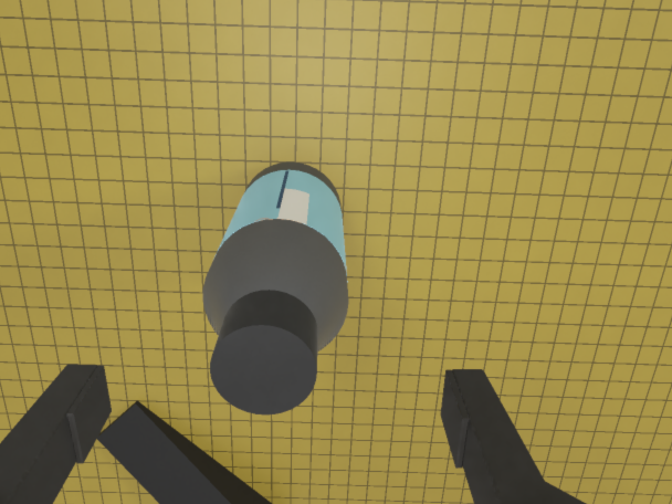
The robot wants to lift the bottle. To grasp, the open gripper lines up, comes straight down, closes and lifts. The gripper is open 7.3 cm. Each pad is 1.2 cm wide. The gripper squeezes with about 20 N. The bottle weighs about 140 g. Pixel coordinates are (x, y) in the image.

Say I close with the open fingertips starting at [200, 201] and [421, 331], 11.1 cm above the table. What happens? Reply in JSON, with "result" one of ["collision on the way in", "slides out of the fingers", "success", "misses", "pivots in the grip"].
{"result": "misses"}
